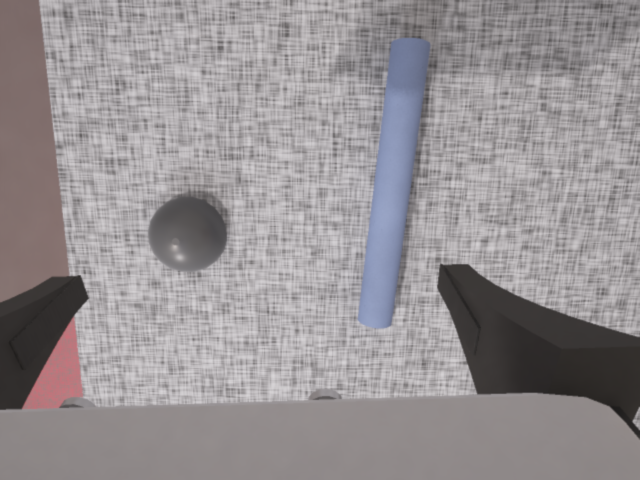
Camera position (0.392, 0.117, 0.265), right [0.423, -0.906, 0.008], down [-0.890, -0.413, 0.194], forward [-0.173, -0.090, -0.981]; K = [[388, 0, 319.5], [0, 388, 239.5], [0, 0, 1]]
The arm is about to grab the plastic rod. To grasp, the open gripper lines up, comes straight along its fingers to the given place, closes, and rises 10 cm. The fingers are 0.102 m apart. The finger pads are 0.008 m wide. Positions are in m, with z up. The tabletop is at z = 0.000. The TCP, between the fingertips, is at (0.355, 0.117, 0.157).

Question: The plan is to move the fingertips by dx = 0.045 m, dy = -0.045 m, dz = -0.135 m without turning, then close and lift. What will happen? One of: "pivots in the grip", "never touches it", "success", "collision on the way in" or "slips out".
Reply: slips out

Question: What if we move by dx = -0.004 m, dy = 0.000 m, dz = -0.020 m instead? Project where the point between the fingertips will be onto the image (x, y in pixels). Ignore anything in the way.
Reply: (265, 274)

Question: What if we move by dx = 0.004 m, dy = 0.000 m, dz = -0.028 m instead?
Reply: (277, 246)

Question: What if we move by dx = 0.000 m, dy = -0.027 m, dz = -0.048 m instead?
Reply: (337, 272)

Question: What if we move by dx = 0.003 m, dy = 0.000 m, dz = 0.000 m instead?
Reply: (266, 271)

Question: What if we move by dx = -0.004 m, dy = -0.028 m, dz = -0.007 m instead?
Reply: (342, 320)

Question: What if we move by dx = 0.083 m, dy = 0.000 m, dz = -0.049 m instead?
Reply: (367, 49)

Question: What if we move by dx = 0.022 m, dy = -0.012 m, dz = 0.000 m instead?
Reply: (331, 230)

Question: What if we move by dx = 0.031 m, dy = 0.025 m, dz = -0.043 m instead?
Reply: (249, 148)
